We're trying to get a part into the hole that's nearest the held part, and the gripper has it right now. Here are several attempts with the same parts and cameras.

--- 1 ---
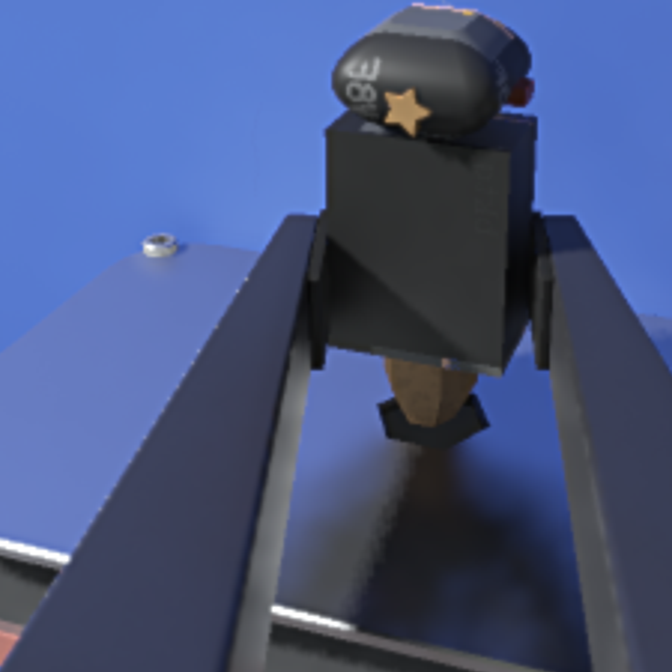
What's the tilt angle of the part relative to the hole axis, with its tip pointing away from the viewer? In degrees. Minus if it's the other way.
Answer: 0
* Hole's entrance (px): (432, 415)

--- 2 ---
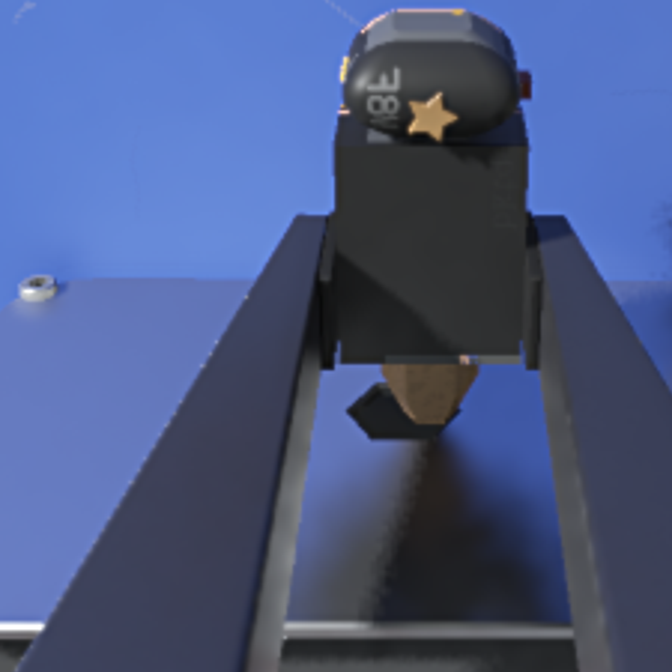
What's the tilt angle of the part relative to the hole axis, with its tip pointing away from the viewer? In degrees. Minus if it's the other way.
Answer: 0
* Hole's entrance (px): (403, 410)

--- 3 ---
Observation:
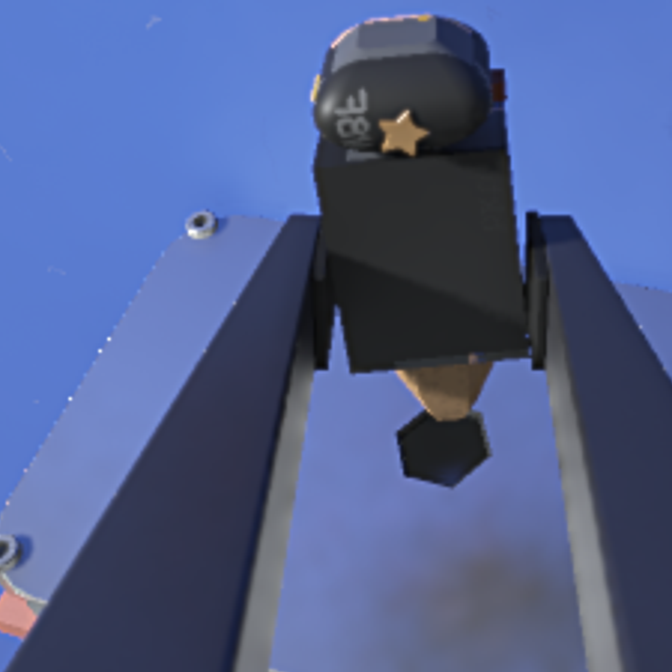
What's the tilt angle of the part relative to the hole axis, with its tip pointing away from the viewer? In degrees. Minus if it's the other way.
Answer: -17
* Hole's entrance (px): (443, 443)

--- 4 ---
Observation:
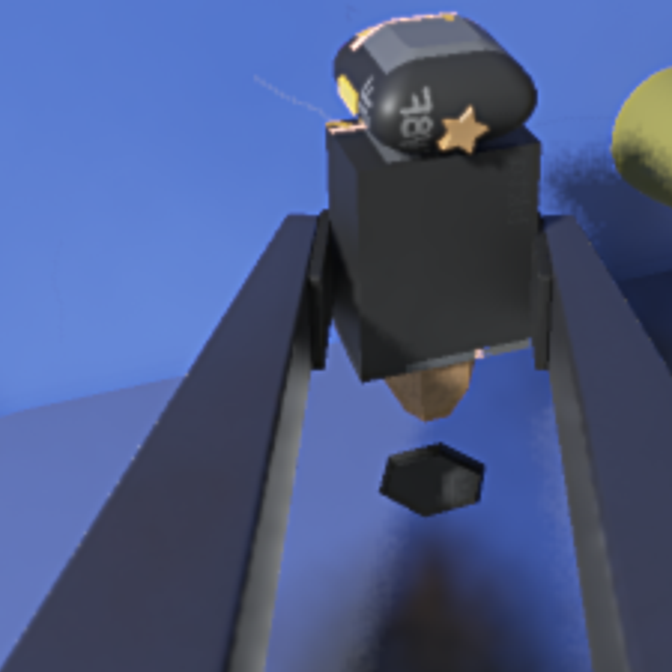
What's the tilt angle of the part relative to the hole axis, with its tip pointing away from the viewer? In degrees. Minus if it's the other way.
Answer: 2
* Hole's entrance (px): (433, 478)

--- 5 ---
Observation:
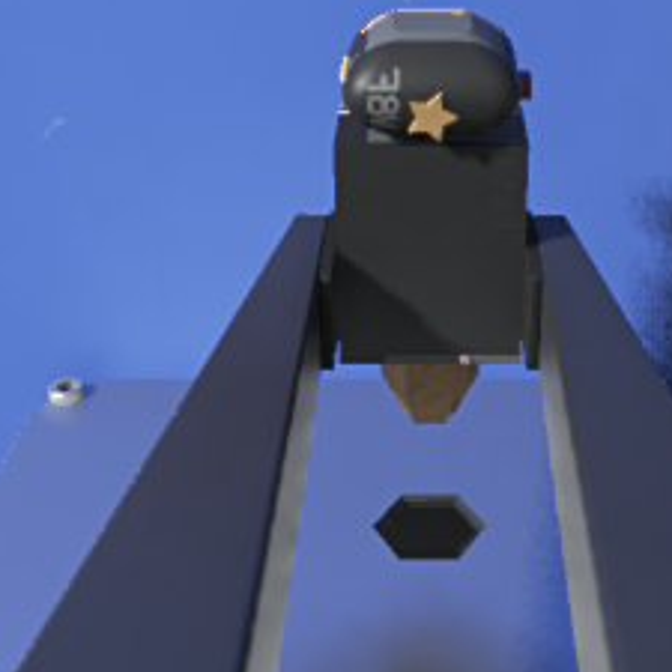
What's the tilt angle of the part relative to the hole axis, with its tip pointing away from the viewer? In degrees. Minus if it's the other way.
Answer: 0
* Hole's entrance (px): (429, 525)

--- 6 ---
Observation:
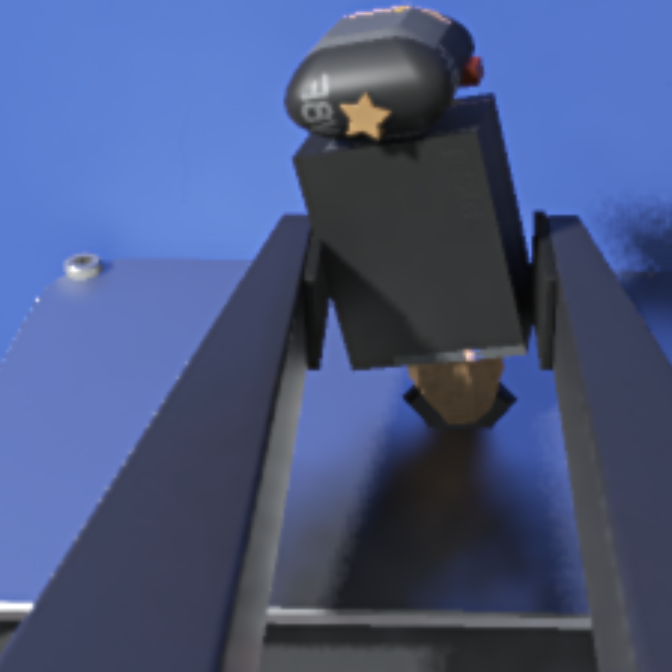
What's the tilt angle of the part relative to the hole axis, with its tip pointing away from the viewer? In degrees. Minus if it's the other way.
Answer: -3
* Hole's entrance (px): (459, 397)

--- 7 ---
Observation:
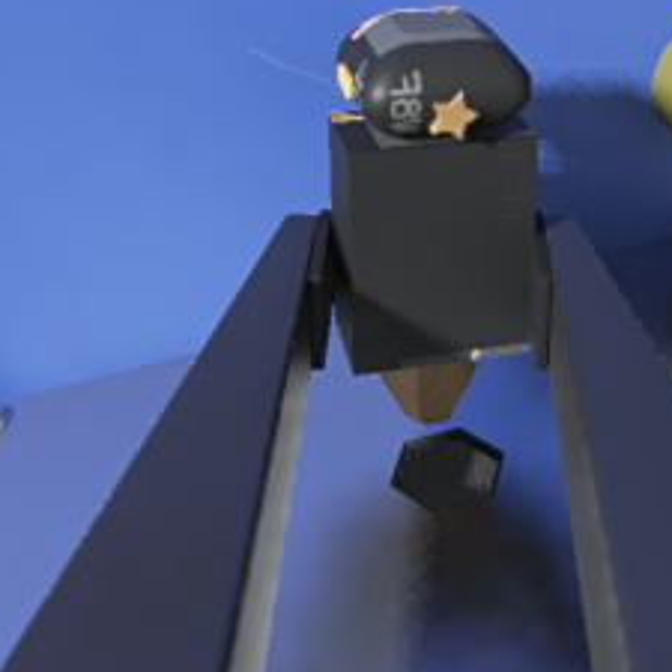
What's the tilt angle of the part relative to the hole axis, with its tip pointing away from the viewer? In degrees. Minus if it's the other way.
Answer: -7
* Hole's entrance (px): (447, 468)

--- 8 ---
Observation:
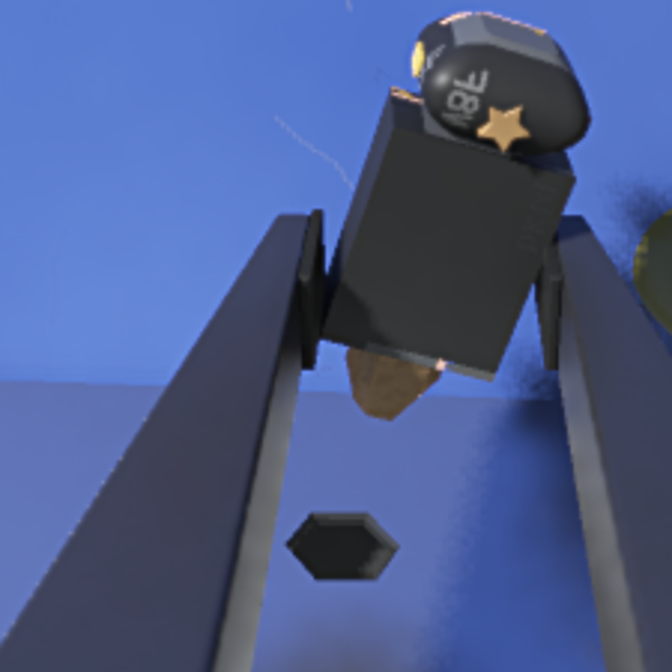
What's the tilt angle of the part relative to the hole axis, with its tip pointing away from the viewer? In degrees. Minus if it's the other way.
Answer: -1
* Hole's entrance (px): (343, 545)
